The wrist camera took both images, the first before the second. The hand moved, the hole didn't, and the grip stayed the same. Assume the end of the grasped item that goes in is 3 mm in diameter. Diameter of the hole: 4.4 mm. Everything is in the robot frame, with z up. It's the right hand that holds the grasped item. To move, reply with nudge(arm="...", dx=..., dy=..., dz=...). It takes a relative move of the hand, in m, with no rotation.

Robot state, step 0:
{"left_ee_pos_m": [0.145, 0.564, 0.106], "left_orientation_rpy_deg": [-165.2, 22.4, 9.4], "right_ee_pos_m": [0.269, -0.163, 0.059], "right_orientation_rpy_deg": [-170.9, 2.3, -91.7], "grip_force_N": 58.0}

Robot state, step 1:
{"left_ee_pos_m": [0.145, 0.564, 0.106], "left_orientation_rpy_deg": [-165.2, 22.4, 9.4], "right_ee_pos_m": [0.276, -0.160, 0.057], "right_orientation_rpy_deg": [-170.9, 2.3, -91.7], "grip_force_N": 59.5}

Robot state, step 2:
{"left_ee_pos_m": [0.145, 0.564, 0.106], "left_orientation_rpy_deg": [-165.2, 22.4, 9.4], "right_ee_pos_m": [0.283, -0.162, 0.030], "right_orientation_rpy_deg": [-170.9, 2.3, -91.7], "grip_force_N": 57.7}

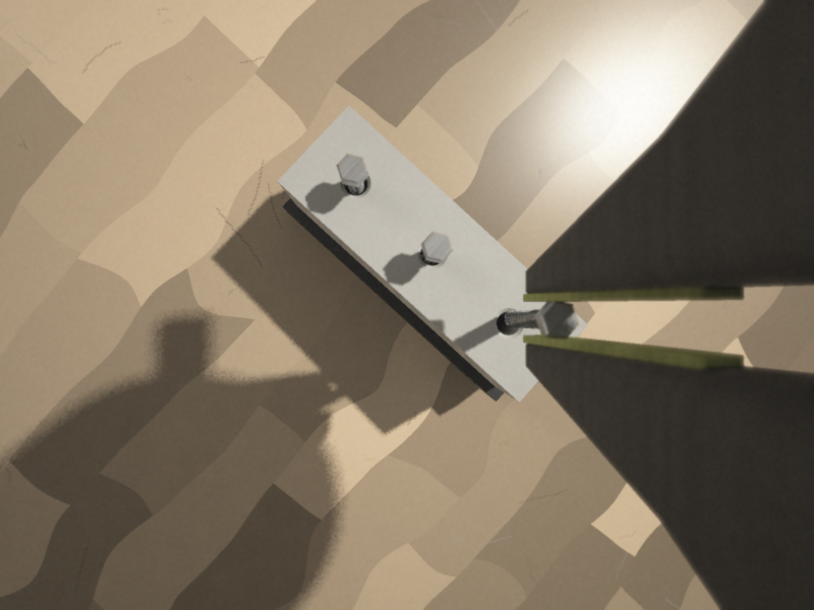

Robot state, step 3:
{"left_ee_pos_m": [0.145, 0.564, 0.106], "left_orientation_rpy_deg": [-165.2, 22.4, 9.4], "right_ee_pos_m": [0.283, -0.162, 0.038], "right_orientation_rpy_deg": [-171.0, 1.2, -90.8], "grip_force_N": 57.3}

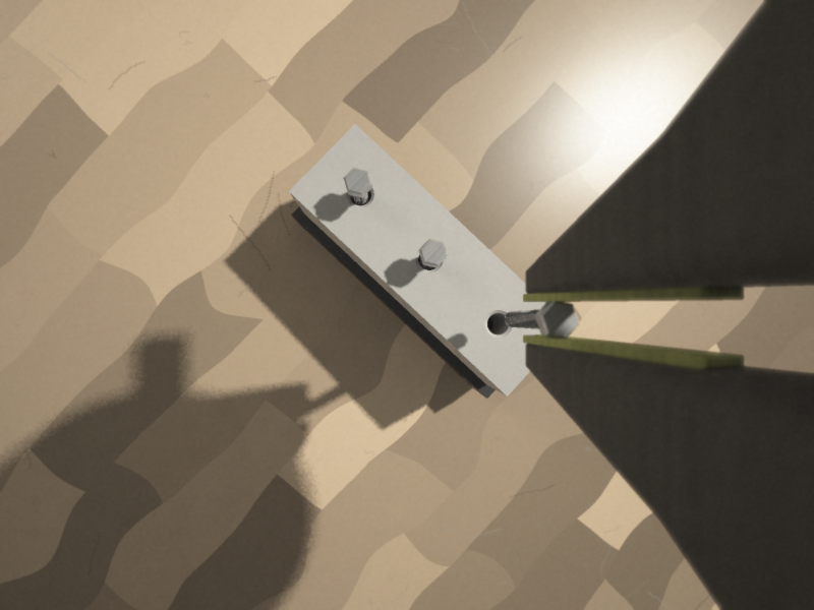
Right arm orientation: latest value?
[-171.0, 1.2, -90.8]

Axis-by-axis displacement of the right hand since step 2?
[0.000, 0.000, 0.008]

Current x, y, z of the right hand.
[0.283, -0.162, 0.038]
